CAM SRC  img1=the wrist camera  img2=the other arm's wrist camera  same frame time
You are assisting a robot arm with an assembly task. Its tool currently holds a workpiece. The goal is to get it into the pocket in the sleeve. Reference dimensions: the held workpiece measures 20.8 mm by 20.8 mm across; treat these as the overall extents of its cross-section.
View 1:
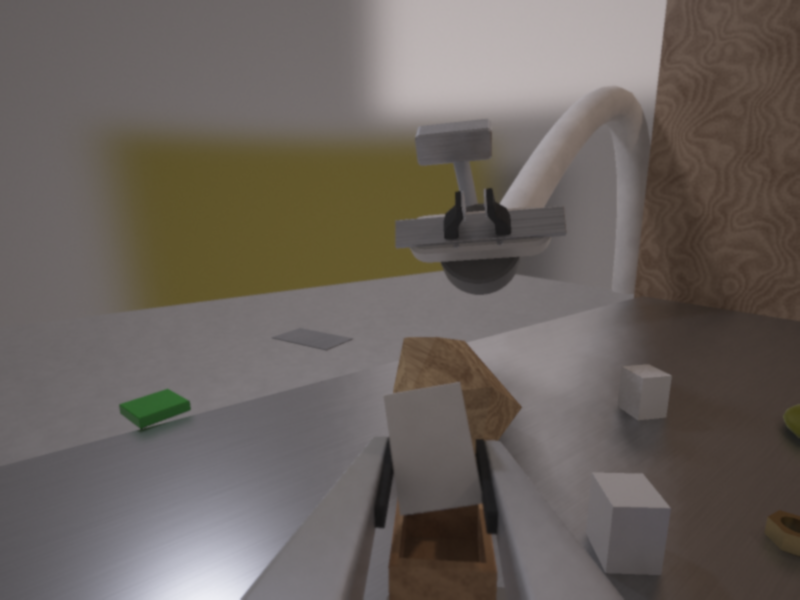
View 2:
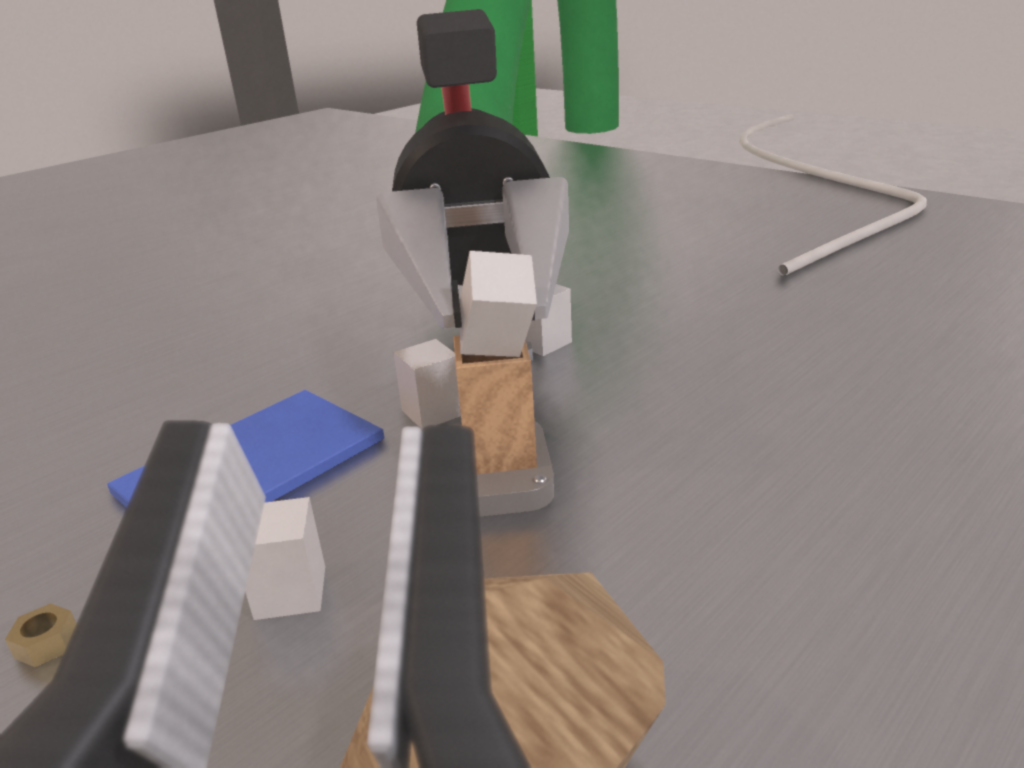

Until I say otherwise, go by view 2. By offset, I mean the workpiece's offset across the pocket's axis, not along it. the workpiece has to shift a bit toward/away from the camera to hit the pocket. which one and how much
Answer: away, 1 mm
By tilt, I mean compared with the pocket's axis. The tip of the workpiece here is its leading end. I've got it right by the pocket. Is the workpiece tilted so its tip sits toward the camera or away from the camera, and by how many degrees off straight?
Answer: Tip away from the camera, 28.5°
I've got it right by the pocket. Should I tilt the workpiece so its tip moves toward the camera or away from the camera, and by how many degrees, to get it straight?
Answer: Tip toward the camera, 28.5°
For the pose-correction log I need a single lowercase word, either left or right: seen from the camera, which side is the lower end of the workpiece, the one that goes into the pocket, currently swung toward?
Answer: left
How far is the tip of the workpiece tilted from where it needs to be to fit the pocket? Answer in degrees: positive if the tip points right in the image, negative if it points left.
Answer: -11.8°
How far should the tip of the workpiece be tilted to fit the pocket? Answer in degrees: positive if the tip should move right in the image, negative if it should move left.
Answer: +11.8°
